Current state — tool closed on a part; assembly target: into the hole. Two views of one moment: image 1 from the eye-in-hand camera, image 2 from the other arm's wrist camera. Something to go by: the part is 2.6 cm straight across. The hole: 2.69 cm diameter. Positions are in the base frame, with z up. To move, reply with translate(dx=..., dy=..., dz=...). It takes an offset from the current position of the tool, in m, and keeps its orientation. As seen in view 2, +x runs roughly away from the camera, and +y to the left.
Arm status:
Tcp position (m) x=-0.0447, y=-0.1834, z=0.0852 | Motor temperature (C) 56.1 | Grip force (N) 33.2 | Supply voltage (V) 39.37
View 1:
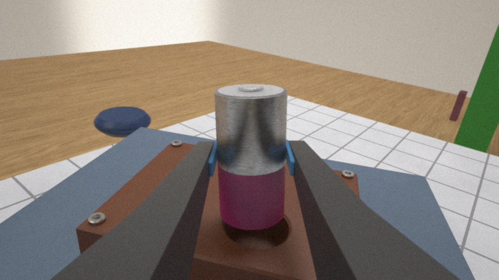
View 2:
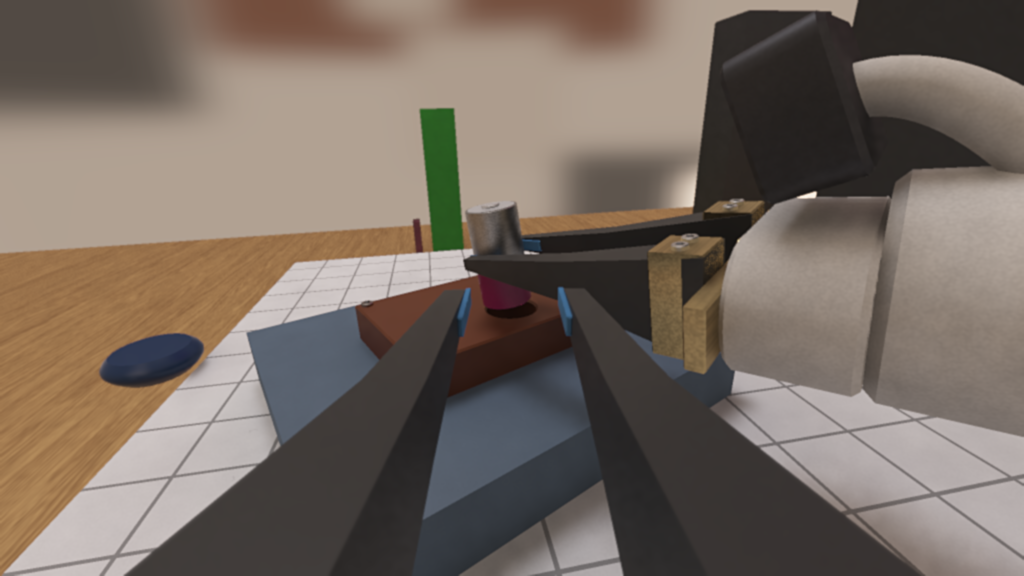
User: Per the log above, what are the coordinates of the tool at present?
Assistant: x=-0.0447, y=-0.1834, z=0.0852
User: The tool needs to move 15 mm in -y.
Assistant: translate(dx=0.0000, dy=-0.0150, dz=0.0000)
